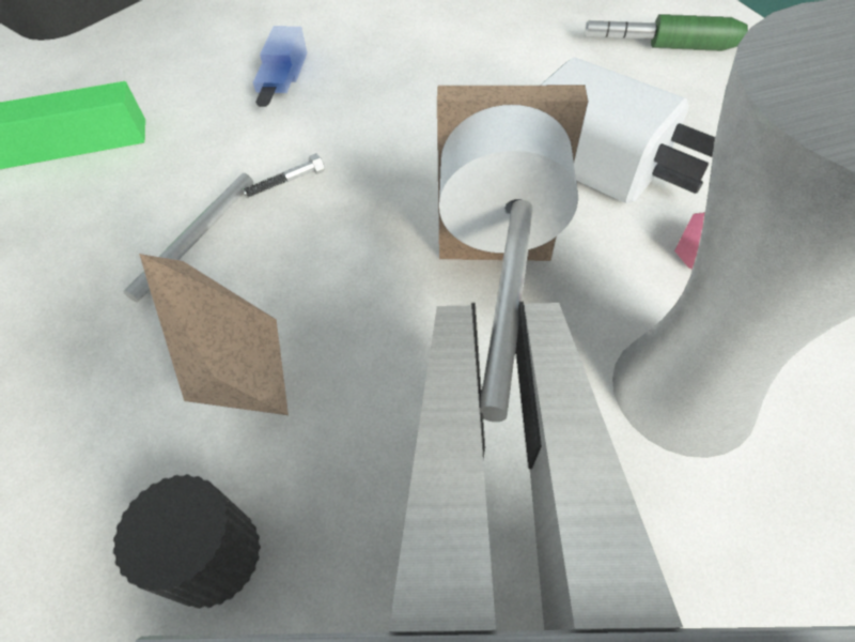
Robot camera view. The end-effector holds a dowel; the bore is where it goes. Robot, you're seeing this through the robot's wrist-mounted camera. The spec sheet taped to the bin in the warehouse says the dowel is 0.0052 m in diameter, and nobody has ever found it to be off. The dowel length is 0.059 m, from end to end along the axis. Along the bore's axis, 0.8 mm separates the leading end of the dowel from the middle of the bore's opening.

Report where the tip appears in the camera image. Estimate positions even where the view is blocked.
(522, 208)
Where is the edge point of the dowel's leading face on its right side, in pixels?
(532, 208)
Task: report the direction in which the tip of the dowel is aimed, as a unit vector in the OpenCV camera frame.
[0.20, -0.75, 0.63]
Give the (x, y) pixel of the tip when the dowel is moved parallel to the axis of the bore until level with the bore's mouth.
(522, 206)
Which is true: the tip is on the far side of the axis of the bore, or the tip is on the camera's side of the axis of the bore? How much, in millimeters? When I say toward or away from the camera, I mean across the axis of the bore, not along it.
camera's side, 0.4 mm
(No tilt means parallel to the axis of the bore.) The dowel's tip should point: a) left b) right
a
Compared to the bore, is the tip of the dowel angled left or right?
Right.
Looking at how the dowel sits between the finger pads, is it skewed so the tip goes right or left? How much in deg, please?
right, 12°
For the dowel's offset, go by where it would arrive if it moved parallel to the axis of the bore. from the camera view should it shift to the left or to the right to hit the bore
to the left
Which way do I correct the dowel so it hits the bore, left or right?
left
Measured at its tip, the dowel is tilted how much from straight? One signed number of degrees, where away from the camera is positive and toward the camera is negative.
+7°
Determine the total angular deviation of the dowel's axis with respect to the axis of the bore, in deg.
11°
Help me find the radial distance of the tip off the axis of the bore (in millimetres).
1.5 mm
